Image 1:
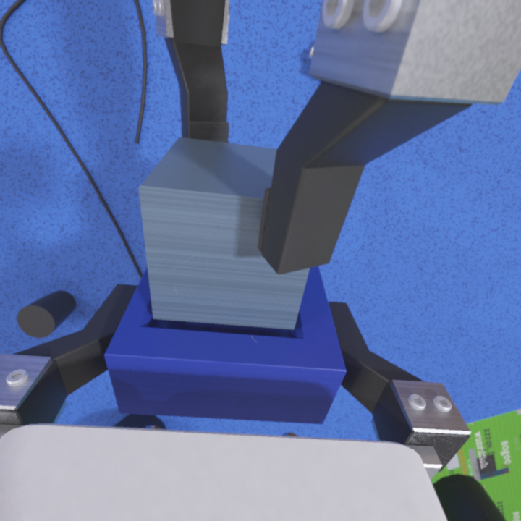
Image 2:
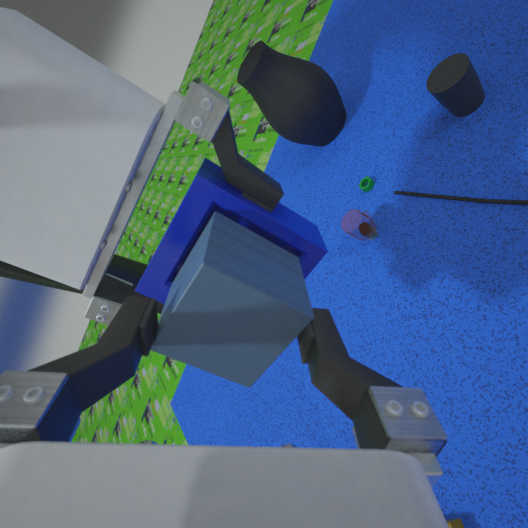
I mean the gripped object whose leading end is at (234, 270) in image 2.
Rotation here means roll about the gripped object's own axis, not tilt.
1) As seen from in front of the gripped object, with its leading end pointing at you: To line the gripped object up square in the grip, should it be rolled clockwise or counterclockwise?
clockwise

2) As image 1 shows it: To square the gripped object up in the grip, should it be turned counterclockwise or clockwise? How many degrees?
26° counterclockwise

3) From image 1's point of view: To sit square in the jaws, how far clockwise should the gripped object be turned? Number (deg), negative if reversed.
-26
